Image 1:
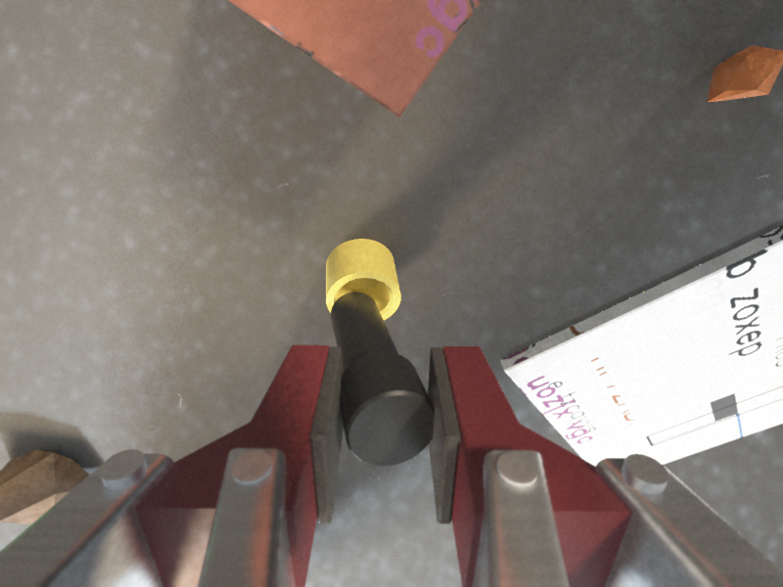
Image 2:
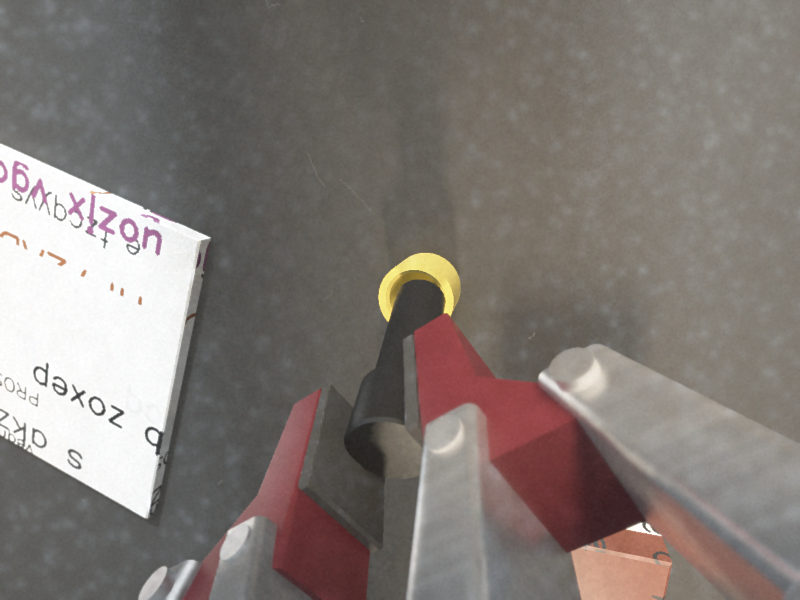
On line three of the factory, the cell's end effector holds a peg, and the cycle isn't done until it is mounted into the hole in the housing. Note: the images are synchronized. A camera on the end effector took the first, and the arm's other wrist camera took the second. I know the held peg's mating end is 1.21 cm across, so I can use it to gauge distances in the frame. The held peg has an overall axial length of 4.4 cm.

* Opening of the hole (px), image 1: (363, 300)
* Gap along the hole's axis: 3.9 mm
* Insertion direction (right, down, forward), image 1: [-0.11, -0.67, 0.73]
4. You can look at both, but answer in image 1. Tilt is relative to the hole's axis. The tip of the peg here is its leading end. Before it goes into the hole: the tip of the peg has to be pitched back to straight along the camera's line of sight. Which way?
Toward the lens
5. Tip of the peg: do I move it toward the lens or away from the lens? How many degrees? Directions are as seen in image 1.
Toward the lens, 18°
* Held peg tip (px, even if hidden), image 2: (420, 298)
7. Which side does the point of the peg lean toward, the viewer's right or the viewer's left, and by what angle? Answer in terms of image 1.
The viewer's left, 7°
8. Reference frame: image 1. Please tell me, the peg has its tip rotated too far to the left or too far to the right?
Too far to the left.
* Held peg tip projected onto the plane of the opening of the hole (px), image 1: (353, 301)
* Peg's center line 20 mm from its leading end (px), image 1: (367, 353)
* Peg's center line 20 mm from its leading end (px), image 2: (409, 352)
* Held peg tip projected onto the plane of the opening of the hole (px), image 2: (424, 294)
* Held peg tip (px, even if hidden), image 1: (353, 311)
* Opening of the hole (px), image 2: (415, 300)
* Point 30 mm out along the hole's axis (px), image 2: (380, 342)
